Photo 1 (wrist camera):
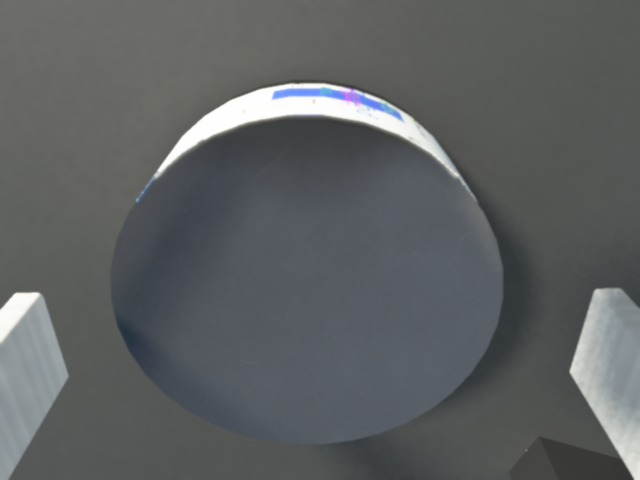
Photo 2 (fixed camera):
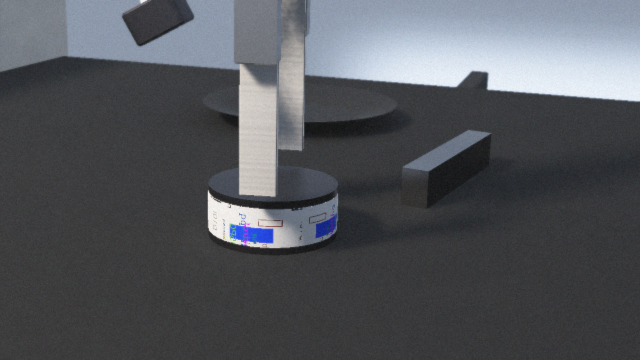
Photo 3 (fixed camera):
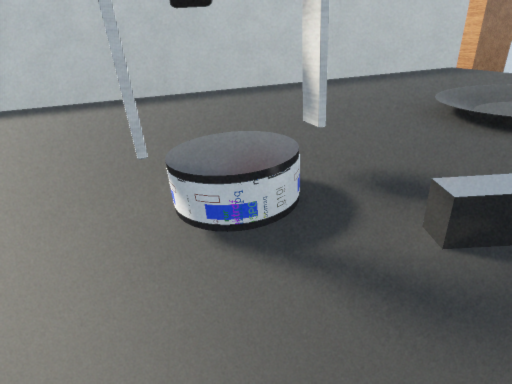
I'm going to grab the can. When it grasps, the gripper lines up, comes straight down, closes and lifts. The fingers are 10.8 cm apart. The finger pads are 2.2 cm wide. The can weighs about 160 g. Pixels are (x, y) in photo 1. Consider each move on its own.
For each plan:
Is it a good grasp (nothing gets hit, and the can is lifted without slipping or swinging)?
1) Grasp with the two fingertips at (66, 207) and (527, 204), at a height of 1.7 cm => Yes.
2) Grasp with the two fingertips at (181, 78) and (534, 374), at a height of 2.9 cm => Yes.
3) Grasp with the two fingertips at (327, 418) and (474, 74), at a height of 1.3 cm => Yes.
